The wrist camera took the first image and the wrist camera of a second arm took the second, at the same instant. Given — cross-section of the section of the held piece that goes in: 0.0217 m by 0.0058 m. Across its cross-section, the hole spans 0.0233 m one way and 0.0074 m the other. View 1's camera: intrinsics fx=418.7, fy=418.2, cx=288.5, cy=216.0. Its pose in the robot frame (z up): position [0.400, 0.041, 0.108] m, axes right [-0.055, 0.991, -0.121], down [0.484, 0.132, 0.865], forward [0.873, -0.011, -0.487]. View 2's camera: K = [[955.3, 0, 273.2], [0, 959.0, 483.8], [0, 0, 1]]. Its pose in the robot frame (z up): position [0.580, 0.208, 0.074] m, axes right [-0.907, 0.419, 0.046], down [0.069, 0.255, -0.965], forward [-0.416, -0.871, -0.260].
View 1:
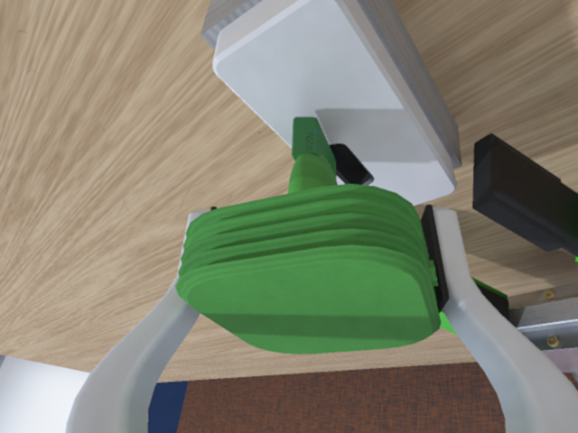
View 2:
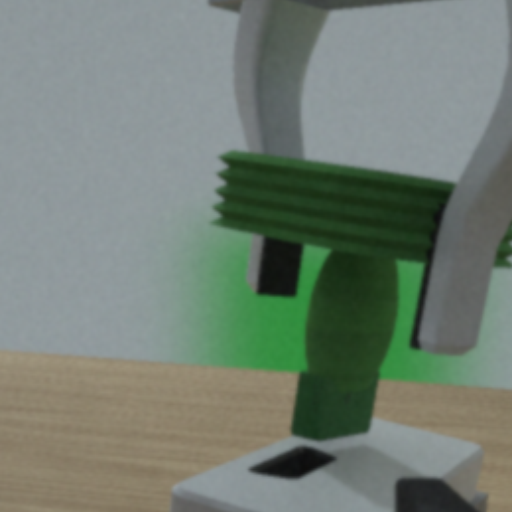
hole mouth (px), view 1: (347, 167)
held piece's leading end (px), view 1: (316, 141)
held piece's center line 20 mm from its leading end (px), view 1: (316, 201)
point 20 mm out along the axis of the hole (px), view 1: (350, 223)
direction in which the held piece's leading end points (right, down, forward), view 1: [0.03, -0.84, 0.55]
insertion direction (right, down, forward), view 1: [0.03, -0.84, 0.55]
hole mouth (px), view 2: (296, 462)
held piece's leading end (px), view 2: (333, 433)
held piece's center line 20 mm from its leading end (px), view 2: (350, 333)
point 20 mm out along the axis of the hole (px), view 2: (313, 356)
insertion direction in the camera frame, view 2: [-0.14, 0.94, 0.30]
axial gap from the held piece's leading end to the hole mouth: 2.7 mm
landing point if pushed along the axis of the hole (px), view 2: (331, 446)
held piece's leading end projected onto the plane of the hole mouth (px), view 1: (316, 134)
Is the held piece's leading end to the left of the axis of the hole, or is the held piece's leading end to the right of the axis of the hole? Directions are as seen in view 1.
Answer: left
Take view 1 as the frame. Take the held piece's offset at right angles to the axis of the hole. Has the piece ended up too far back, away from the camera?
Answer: No
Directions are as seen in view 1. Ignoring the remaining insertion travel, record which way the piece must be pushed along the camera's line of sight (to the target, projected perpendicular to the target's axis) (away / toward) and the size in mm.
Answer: Away, 14.8 mm
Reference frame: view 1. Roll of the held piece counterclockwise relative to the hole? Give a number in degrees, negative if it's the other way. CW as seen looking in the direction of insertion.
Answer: -14.4
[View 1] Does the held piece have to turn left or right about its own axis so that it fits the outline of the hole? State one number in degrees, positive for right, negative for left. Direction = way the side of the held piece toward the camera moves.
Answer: -14.4
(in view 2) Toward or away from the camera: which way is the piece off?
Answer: Away from the camera
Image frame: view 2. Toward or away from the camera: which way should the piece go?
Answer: Toward the camera
